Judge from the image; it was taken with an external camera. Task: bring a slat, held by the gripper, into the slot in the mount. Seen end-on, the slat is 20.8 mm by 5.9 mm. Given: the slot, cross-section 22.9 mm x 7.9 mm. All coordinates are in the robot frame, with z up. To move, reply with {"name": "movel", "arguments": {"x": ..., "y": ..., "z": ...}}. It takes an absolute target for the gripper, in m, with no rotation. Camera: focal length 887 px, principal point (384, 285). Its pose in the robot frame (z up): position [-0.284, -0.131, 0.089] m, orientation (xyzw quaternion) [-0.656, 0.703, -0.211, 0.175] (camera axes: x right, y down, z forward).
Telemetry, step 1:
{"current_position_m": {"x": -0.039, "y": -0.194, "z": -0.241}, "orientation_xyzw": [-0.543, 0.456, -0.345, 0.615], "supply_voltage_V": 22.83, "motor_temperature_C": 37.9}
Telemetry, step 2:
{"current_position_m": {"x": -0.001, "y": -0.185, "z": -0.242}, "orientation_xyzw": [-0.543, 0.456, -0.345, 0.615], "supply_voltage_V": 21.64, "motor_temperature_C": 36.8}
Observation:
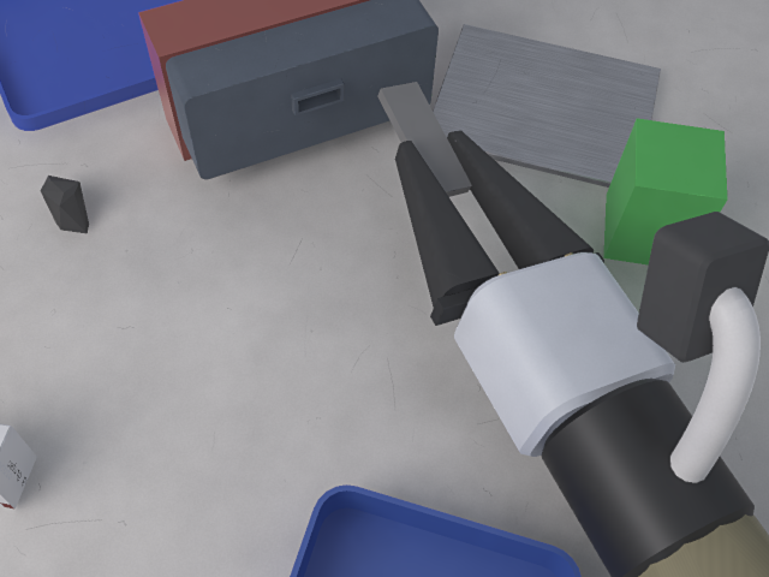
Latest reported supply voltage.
21.64 V

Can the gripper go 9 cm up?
{"name": "movel", "arguments": {"x": -0.001, "y": -0.185, "z": -0.152}}

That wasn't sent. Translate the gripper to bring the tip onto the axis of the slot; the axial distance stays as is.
{"name": "movel", "arguments": {"x": -0.014, "y": -0.150, "z": -0.245}}

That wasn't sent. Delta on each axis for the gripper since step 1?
{"x": 0.038, "y": 0.009, "z": -0.001}
